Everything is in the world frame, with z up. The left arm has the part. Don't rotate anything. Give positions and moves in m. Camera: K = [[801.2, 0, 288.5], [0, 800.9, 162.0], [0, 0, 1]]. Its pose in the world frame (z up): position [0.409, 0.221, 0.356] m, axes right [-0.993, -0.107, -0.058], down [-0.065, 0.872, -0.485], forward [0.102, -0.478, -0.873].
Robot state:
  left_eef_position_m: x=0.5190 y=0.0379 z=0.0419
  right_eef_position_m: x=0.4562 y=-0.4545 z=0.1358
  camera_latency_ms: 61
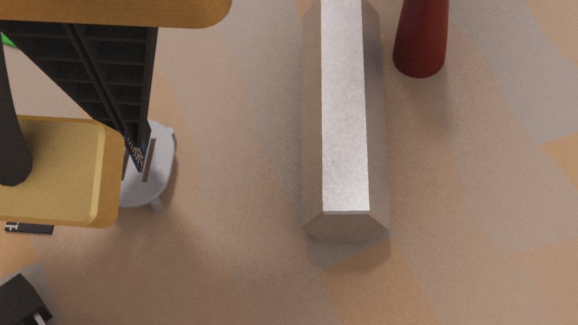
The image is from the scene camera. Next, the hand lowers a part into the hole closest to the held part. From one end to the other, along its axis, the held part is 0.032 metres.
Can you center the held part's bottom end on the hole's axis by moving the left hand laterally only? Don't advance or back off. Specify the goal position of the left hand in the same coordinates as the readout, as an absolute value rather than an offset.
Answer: x=0.5191 y=0.0379 z=0.0419
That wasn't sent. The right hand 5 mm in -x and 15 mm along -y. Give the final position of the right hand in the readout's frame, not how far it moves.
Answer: x=0.4512 y=-0.4695 z=0.1358
